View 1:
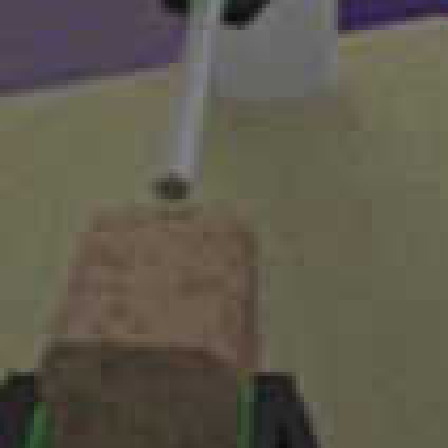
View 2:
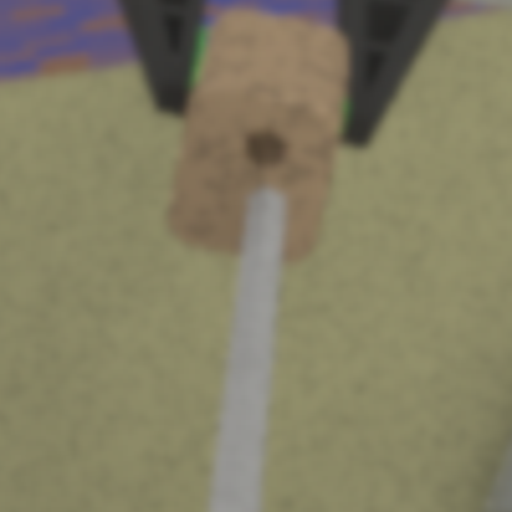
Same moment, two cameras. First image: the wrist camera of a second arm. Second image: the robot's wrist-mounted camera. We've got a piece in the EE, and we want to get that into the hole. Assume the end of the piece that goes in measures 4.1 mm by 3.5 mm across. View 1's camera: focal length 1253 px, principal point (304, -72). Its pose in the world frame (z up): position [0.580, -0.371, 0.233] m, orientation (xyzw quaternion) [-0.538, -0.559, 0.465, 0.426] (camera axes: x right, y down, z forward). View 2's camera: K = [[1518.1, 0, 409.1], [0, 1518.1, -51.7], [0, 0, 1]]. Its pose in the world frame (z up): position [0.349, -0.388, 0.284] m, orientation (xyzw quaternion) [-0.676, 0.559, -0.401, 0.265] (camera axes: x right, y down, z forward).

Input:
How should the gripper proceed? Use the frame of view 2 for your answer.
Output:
Tilt the piece's tail end 2° left, pivoting on its leading end. Twist it 10° clockwise, as seen from its tail end. Move the piece 1.2 mm left and 1.0 mm away from the camera. Then push it straight in.
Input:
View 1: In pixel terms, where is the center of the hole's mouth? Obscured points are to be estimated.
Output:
(167, 262)
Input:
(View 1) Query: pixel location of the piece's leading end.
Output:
(171, 189)
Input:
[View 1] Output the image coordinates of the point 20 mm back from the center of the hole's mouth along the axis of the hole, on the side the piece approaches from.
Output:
(195, 150)
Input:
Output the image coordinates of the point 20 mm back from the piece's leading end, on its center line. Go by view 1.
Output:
(190, 93)
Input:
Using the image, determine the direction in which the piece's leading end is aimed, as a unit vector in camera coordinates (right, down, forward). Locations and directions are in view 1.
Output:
[-0.02, 0.38, -0.93]
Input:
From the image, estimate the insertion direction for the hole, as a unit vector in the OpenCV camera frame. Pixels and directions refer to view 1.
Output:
[-0.05, 0.37, -0.93]
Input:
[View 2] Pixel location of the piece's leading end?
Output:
(267, 203)
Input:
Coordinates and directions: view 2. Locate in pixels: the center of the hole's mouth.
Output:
(264, 152)
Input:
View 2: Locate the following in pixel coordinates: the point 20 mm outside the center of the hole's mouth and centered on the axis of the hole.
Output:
(243, 263)
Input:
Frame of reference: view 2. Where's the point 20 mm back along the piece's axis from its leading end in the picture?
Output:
(254, 331)
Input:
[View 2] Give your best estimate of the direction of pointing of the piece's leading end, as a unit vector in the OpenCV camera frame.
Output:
[-0.03, -0.40, 0.92]
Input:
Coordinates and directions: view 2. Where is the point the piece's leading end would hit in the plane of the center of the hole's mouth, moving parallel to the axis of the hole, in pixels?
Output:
(277, 146)
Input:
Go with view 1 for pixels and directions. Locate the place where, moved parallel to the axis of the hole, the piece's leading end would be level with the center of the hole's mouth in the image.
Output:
(154, 253)
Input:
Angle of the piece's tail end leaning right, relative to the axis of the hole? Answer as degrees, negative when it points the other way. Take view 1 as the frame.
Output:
-2
